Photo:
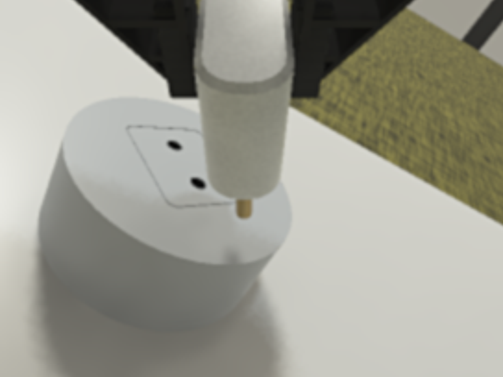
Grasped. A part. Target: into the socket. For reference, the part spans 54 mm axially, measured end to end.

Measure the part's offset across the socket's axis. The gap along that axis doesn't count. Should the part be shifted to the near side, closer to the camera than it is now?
No
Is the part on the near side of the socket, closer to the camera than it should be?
Yes
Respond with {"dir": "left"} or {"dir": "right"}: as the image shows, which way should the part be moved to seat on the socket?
{"dir": "left"}
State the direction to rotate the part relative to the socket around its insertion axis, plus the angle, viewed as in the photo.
counterclockwise, 29°
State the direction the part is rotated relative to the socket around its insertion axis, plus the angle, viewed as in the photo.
clockwise, 29°
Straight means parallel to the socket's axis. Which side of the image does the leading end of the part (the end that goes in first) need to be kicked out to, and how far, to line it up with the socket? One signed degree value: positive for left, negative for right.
19°
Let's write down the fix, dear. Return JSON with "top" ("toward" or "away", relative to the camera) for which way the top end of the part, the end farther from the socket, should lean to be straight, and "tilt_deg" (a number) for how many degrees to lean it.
{"top": "away", "tilt_deg": 27}
